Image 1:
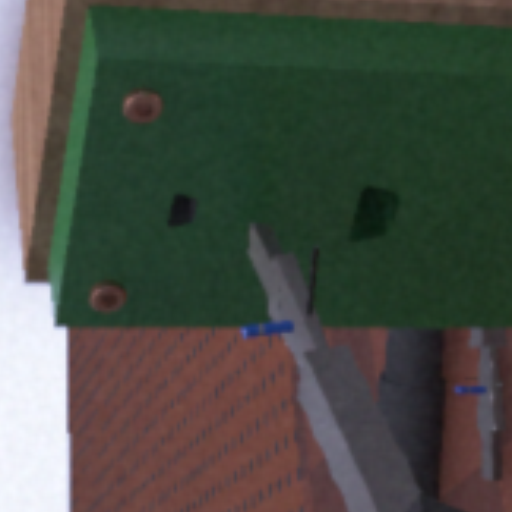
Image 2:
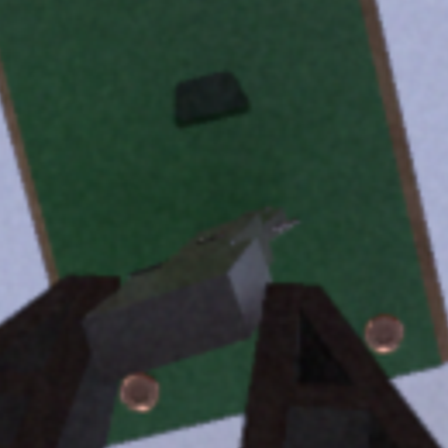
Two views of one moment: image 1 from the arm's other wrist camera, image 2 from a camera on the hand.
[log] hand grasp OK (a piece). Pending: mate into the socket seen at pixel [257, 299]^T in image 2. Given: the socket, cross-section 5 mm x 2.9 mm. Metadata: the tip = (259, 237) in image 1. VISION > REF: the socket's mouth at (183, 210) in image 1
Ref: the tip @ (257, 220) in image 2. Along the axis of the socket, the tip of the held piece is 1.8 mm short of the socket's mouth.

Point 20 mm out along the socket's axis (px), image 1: (210, 342)
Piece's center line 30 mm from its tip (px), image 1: (346, 421)
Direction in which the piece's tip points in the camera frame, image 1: [-0.29, -0.45, 0.85]
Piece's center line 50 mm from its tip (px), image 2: (197, 290)
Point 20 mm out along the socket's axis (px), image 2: (263, 343)
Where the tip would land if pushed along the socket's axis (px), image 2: (257, 217)
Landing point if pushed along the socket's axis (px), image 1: (256, 226)
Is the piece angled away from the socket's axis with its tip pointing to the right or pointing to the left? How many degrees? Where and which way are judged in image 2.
Right, 7°
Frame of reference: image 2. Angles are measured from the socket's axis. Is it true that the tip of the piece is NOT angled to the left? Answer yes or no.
yes
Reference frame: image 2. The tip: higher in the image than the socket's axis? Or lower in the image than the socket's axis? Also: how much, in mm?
Higher, 9 mm
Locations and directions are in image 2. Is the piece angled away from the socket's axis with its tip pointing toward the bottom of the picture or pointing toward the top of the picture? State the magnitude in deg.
Down, 3°
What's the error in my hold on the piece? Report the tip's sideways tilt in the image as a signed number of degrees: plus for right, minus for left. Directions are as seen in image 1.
-7°
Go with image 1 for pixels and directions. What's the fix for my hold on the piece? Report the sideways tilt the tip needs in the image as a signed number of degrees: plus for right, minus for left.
7°
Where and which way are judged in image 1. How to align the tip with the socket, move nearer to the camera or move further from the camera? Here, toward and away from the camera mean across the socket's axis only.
Nearer
